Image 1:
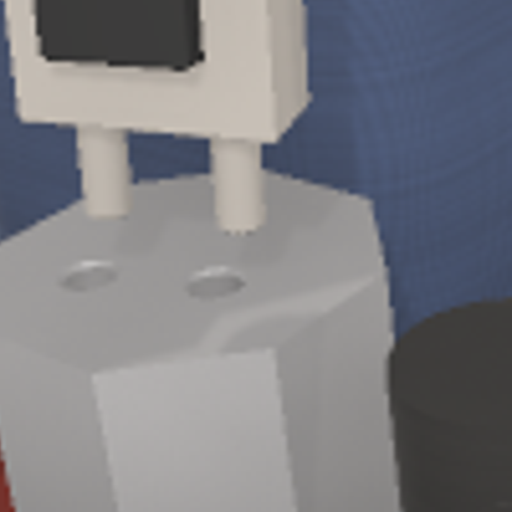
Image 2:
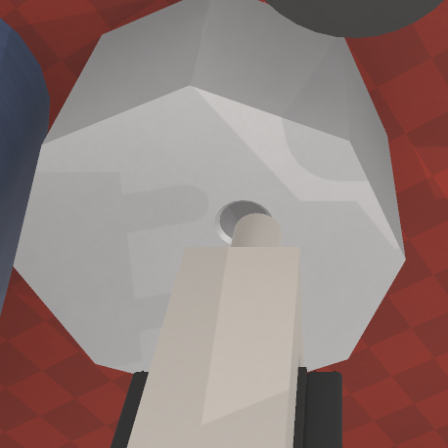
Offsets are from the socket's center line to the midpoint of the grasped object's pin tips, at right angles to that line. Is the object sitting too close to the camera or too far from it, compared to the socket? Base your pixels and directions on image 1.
Too close
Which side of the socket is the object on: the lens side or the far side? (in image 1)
the lens side
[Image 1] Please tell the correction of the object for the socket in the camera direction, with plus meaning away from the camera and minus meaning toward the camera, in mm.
+6 mm
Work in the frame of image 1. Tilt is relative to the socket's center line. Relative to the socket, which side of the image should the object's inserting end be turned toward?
Right
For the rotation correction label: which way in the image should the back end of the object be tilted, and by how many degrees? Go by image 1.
Left, 3°
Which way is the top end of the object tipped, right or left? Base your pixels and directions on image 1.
It's tipped right.
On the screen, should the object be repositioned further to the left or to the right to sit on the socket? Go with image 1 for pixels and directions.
It should be repositioned further to the left.
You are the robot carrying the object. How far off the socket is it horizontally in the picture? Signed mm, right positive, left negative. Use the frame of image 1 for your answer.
+4 mm
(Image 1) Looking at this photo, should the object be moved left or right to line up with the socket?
It should be moved left.
